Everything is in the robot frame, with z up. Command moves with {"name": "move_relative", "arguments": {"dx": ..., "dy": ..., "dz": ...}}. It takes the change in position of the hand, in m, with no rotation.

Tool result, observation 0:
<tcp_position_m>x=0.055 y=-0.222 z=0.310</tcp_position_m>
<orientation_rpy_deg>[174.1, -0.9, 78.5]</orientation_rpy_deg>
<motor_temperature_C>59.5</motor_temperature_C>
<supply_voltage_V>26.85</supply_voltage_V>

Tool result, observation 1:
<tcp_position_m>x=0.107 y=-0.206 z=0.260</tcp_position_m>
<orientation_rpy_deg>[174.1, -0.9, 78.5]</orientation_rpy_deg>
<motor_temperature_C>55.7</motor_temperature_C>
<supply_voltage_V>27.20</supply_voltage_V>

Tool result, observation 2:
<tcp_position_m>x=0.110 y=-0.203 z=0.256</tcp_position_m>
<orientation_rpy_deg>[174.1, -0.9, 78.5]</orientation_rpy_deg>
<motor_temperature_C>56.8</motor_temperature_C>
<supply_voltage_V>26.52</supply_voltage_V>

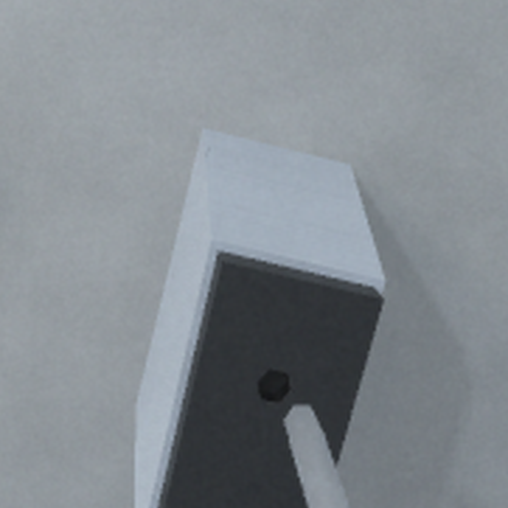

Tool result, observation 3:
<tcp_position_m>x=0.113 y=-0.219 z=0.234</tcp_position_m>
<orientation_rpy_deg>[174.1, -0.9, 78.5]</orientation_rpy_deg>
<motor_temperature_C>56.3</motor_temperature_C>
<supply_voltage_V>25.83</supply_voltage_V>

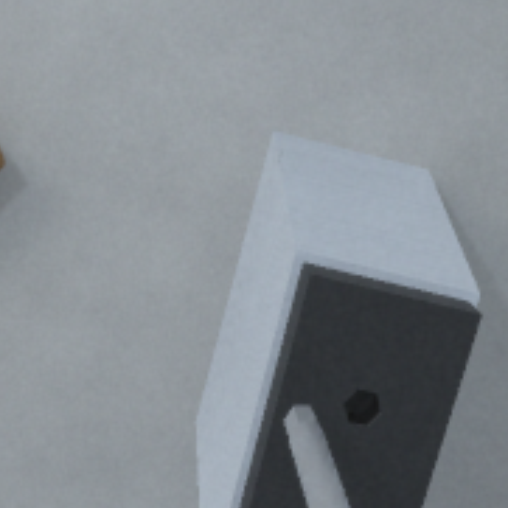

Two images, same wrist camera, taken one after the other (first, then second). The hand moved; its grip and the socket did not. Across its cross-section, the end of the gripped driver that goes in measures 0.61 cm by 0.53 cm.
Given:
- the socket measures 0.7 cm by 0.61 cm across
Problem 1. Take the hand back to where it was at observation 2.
{"name": "move_relative", "arguments": {"dx": -0.003, "dy": 0.016, "dz": 0.022}}
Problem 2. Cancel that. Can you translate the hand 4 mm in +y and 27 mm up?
{"name": "move_relative", "arguments": {"dx": 0.000, "dy": 0.004, "dz": 0.027}}
